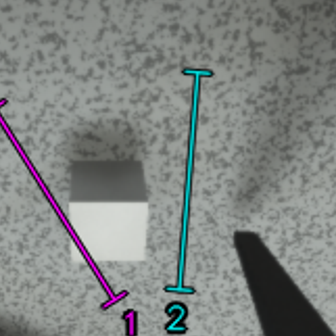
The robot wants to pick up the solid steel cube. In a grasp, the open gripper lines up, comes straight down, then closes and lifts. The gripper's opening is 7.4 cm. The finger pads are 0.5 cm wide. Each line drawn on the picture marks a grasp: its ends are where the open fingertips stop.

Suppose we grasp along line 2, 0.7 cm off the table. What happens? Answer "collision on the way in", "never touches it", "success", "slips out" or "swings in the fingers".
never touches it
